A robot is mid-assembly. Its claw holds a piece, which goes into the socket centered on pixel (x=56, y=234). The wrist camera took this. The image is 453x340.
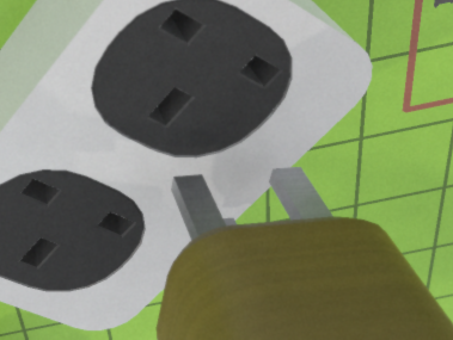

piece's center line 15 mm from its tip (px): (256, 266)
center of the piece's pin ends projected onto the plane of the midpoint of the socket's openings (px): (216, 183)
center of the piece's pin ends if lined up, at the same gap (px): (60, 258)

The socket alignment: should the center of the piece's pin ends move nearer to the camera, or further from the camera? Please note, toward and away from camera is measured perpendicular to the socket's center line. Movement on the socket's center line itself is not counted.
further

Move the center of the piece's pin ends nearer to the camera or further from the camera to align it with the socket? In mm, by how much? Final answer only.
1.5 mm further
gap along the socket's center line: 6.7 mm
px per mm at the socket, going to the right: 4.1

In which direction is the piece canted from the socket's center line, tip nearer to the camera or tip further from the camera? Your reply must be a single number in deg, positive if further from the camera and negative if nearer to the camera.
-4

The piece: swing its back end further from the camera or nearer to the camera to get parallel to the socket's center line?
nearer

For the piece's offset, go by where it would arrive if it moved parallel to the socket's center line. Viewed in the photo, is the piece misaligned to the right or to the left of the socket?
Right

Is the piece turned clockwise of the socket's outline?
No.

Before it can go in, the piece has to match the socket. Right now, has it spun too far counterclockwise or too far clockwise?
counterclockwise
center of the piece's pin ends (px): (227, 206)
